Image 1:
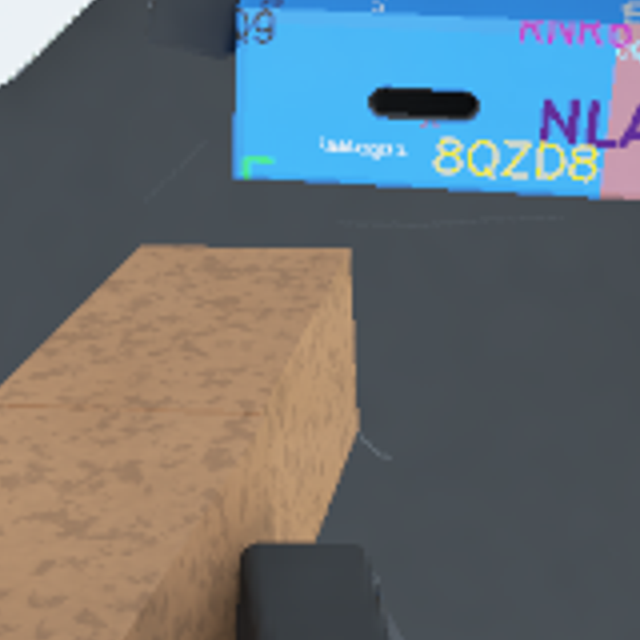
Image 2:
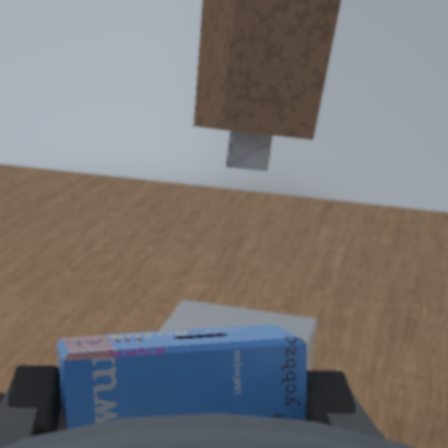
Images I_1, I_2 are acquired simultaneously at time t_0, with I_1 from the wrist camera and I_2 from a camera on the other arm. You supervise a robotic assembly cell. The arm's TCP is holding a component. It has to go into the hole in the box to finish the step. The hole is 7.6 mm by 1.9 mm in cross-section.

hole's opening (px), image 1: [423, 104]
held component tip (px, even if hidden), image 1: [267, 308]
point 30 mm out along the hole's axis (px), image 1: [398, 285]
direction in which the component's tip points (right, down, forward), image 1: [0.33, -0.45, 0.83]
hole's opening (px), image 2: [200, 336]
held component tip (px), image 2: [246, 169]
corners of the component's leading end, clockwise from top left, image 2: [225, 166], [265, 170], [268, 171], [227, 167]
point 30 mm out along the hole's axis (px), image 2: [195, 123]
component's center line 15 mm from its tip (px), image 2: [261, 62]
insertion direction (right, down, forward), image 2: [0.04, 0.97, 0.23]
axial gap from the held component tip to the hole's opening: 23.6 mm
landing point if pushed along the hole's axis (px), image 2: [248, 326]
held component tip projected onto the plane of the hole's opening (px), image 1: [300, 168]

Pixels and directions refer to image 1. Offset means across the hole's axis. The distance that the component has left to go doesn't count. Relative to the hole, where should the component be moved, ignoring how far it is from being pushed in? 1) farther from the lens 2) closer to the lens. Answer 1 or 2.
2

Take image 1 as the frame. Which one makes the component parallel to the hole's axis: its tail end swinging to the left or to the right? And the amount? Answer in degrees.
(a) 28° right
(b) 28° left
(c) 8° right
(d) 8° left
c

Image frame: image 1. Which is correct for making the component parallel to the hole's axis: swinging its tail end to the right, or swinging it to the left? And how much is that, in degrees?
8° right

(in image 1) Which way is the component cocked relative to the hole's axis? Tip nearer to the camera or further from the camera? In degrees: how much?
4° further

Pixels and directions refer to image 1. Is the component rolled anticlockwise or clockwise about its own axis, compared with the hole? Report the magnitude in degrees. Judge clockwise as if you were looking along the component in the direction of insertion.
6° anticlockwise
